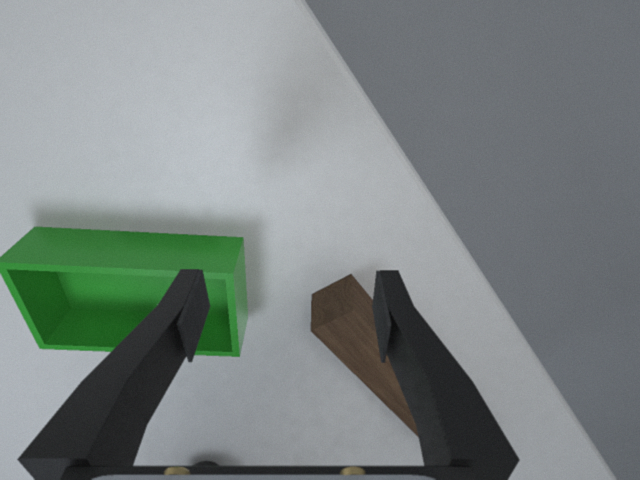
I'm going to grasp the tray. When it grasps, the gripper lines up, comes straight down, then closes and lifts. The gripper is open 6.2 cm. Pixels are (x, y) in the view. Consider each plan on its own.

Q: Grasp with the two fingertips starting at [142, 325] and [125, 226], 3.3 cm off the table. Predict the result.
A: The fingers miss it, and close on air.

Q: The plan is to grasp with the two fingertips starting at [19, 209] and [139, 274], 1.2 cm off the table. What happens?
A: It's held firmly, and lifts cleanly.

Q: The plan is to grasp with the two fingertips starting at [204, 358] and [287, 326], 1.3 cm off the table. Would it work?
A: No

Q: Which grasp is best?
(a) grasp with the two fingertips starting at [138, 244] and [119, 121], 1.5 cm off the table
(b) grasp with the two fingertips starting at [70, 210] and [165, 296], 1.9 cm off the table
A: (b)

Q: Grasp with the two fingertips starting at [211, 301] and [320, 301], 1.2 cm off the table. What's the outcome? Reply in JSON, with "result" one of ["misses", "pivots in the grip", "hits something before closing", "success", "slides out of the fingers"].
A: {"result": "hits something before closing"}
